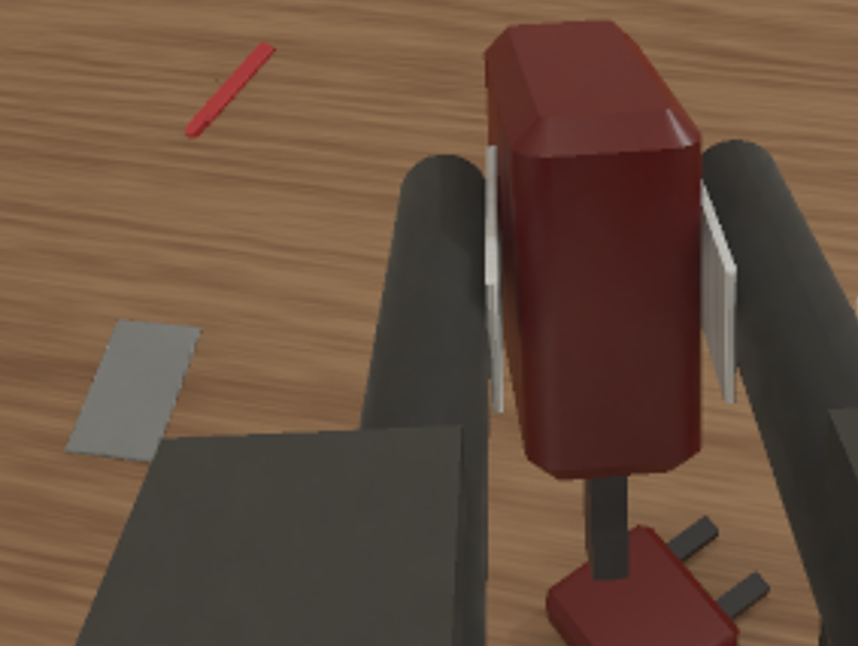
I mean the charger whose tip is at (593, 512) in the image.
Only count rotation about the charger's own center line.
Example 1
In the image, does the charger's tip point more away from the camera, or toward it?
Away

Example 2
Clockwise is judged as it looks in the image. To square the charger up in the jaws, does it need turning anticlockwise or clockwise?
Clockwise
